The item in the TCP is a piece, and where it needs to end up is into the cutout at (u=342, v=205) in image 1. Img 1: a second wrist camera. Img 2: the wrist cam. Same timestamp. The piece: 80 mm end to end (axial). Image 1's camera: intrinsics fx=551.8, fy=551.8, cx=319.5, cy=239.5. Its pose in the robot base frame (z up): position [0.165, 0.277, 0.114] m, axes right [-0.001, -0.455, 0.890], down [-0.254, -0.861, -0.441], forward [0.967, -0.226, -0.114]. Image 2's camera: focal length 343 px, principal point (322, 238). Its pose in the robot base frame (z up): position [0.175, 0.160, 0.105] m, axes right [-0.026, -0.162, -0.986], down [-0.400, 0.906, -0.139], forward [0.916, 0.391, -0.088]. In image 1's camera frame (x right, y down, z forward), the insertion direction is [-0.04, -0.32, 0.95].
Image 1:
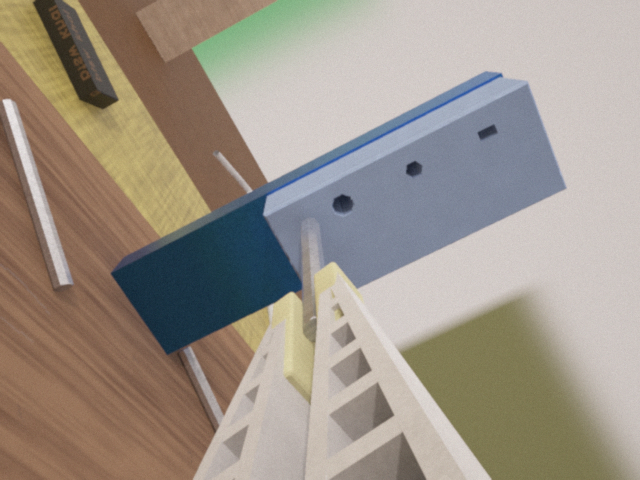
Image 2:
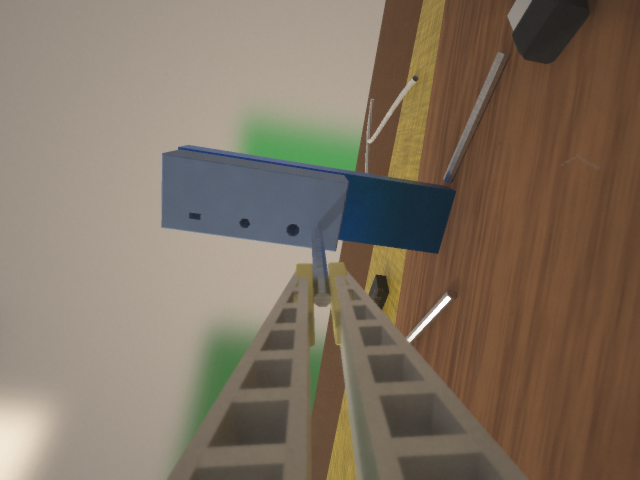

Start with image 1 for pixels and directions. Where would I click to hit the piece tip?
(309, 226)
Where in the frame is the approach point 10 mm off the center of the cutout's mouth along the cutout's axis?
(345, 212)
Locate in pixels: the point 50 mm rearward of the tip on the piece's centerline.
(313, 279)
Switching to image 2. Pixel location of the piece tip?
(316, 233)
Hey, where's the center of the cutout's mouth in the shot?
(293, 230)
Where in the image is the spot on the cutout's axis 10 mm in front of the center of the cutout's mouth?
(292, 235)
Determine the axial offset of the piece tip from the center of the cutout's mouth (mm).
2.3 mm
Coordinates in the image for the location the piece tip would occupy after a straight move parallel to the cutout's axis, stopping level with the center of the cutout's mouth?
(316, 232)
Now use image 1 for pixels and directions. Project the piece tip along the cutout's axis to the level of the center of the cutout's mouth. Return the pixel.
(309, 224)
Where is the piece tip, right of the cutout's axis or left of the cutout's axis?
left
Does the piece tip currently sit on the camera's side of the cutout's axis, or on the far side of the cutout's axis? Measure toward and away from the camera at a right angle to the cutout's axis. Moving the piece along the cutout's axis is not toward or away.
far side
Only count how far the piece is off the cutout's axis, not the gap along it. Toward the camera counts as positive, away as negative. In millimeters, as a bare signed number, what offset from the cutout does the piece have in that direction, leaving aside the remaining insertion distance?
-4.9
